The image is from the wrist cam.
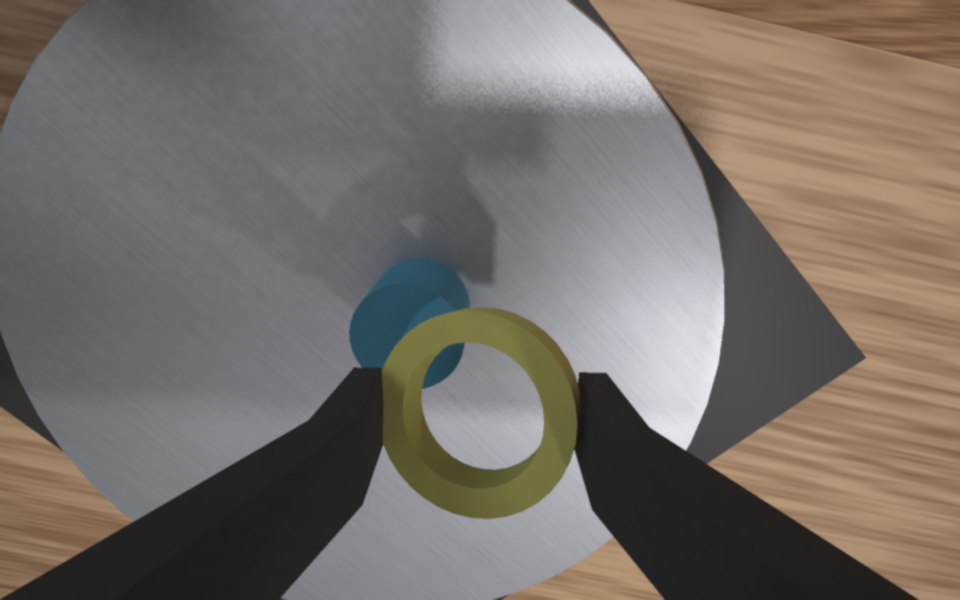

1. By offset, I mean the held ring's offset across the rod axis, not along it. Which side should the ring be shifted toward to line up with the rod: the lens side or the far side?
the lens side

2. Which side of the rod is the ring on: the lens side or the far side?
the far side

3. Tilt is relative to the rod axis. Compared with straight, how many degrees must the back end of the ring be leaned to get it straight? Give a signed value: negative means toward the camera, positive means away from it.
+11°

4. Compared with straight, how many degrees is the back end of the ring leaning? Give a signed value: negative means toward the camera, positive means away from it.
-11°

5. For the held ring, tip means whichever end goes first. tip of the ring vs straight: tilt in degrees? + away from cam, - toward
+11°

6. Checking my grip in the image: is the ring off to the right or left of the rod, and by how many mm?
Right, 17 mm

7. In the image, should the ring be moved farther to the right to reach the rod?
No

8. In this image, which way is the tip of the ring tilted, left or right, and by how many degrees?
Right, 18 degrees

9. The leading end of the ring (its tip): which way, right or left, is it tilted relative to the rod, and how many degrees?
Right, 18°
